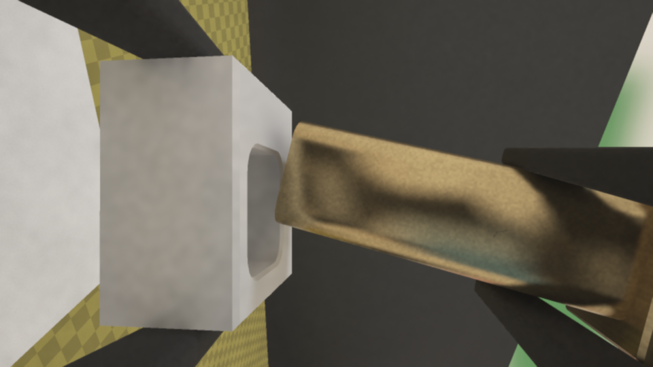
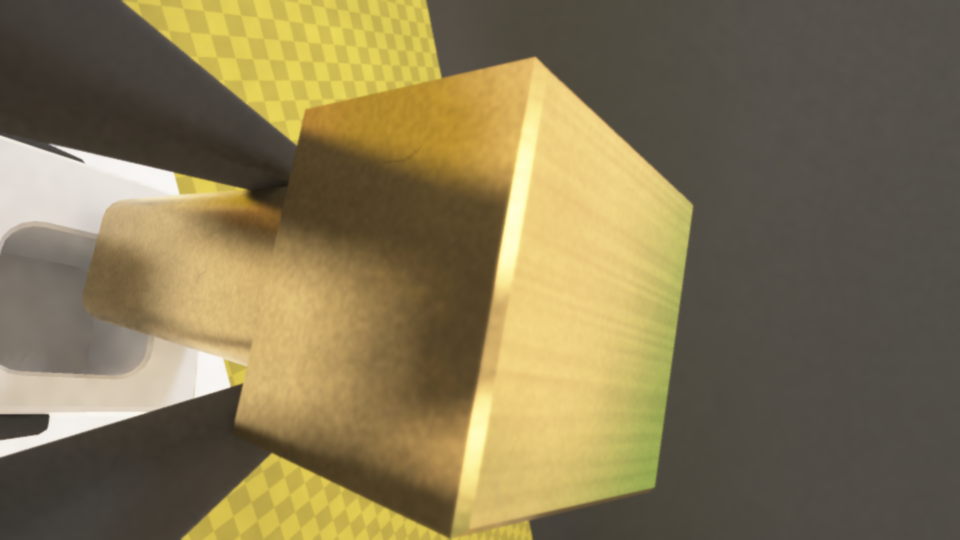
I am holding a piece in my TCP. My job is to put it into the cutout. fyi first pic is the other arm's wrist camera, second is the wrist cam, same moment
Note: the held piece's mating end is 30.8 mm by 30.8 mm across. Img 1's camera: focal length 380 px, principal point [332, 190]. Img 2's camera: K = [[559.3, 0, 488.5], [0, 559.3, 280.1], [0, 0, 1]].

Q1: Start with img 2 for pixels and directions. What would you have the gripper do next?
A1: Tilt the piece's rear end 9.2° toward the top of the picture and 12.6° further from the camera, pivoting on its tip. Move the piece 3 mm toward the bottom of the picture and 17 mm nearer to the camera. Then guide it straight in.
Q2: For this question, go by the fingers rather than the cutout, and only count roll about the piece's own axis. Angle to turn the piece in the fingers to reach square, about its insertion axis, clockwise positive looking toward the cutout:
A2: -12.9°
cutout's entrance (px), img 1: [268, 210]
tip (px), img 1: [301, 174]
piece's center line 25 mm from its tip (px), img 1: [377, 193]
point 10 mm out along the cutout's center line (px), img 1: [303, 210]
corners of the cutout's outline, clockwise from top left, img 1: [248, 143], [282, 156], [282, 258], [248, 283]
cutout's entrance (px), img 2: [82, 303]
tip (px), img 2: [161, 268]
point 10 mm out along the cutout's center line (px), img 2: [104, 297]
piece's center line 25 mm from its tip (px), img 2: [205, 273]
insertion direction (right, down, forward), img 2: [-0.86, 0.15, 0.49]
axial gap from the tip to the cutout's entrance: 7 mm
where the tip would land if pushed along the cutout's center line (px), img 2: [146, 272]
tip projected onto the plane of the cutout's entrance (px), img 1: [280, 174]
